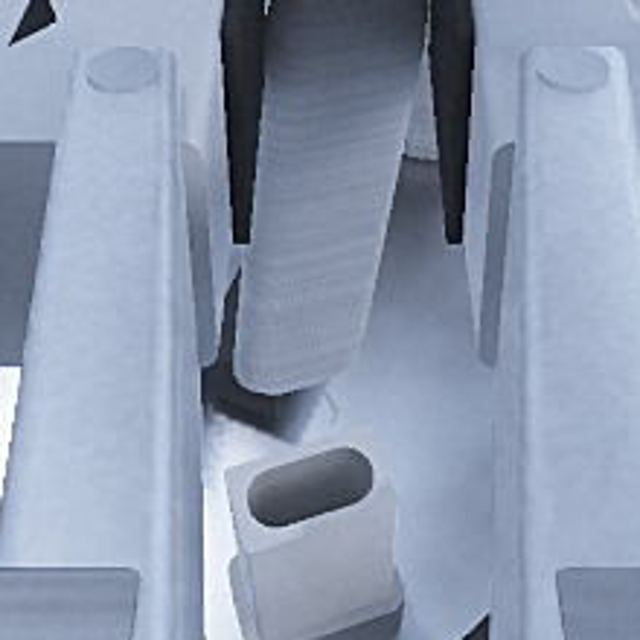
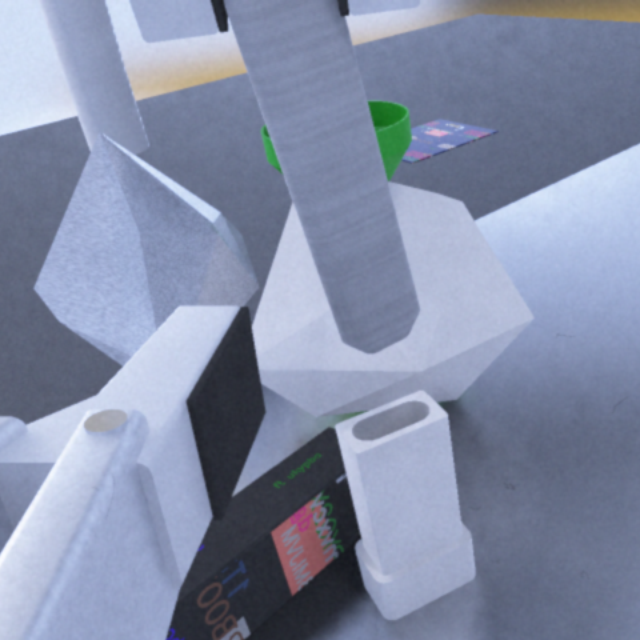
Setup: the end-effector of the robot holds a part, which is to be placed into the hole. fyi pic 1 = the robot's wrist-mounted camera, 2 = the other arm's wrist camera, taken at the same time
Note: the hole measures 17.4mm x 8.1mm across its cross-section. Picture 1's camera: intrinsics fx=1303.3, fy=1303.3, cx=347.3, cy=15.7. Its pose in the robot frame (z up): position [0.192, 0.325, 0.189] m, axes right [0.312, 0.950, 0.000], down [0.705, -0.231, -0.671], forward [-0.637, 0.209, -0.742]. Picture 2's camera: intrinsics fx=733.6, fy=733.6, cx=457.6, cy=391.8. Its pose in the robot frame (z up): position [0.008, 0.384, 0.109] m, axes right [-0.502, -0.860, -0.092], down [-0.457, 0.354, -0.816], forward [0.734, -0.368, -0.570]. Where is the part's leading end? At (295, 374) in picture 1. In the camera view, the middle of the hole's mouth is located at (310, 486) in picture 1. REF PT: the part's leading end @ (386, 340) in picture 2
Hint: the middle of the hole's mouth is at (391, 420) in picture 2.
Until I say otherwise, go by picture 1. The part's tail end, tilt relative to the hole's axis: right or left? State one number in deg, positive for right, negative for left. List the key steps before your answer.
Lower end at (295, 374)
50 mm back along its center line: (335, 103)
If it were straight, that would be at (279, 128)
The difference has a component of 57.4 px right
At about 10.46 px/mm, that's 57.4 / 10.46 = 5.5 mm
Its tail end leans asin(5.5 / 50) = 6° that way, so its lower end points left
Answer: 6
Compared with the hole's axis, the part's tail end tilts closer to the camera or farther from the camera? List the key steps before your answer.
If it were straight, the part would be seen about 27° from end-on
It's seen about 31° from end-on
Its tail end leans 31 - 27 = 4° farther from the camera, so its lower end points closer to the camera
Answer: Farther
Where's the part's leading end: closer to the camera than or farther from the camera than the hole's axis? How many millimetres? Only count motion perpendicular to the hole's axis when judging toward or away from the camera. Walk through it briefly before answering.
Picture 1: lower end at (295, 374), hole at (310, 486)
Picture 2: lower end at (386, 340), hole at (391, 420)
Let g be the gap along the axis, d the offset away from picture 1's camera, and s the offset to the right in picture 1
s ≈ -1.1 mm
In picture 1 it looks 13.1 mm out along the axis: 0.38 g + 0.92 d + 0.01 s = 13.1
In picture 2 it looks 14.7 mm out along the axis: 0.81 g - 0.59 d - 0.06 s = 14.7
Solving: g = 21.9 mm, d = 5.2 mm
Answer: Farther, 5.2 mm
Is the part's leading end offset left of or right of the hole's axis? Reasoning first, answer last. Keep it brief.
Lower end at (295, 374), hole at (310, 486)
Gap along the axis ≈ 21.8 mm
Pushed straight in, it lands at (300, 449)
Its miss has a component of 8.5 px left
Scale that way ≈ 7.46 px/mm
Offset = 8.5 / 7.46 = 1.1 mm
Answer: Left
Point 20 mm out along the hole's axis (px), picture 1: (307, 420)
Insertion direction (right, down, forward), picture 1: [0.00, 0.67, 0.74]
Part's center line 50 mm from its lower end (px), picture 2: (302, 61)
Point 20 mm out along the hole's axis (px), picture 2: (376, 337)
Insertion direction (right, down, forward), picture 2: [0.09, 0.82, 0.57]
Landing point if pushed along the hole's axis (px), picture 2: (402, 433)
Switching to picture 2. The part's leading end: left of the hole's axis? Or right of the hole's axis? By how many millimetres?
Right, 1.7 mm
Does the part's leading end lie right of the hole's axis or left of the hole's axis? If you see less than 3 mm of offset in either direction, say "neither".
neither
